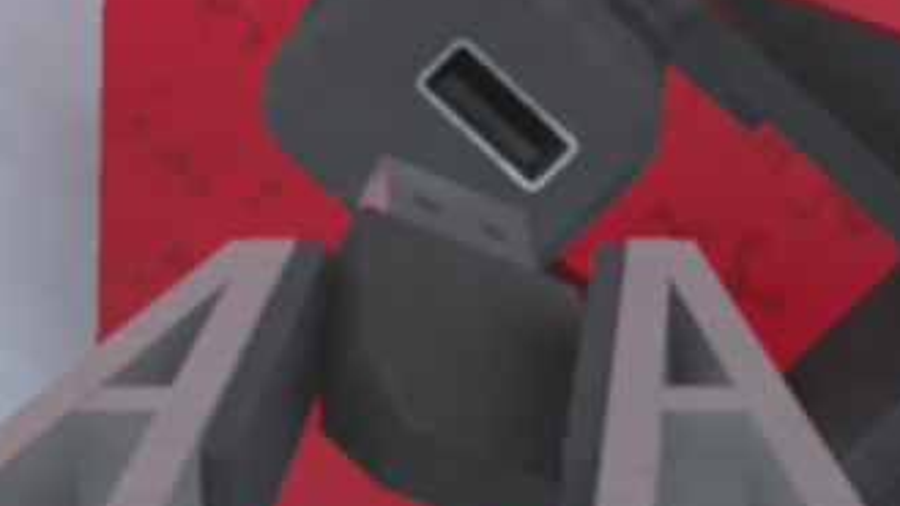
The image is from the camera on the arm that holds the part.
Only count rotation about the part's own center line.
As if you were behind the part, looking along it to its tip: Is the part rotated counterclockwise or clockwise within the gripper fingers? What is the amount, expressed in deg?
Clockwise, 28.7 degrees
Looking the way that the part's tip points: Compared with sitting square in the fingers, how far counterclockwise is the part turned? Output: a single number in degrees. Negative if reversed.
-28.7
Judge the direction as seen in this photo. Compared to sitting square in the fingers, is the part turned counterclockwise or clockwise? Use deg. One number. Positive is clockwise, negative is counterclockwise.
+28.7
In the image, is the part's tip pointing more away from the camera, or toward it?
Away
